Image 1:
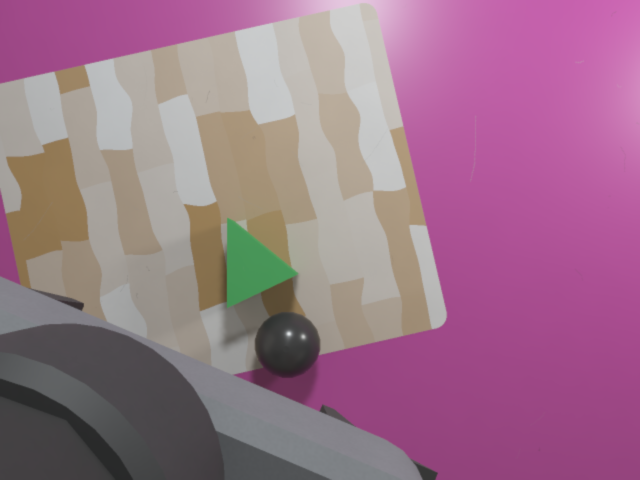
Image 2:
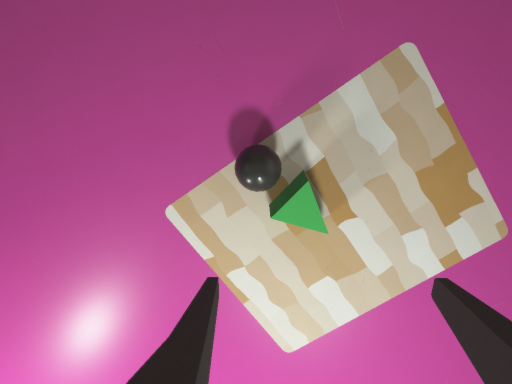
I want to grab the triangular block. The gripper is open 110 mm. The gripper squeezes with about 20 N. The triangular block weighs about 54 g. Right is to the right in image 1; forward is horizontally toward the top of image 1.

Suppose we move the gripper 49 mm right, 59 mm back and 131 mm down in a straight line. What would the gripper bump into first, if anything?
Nothing
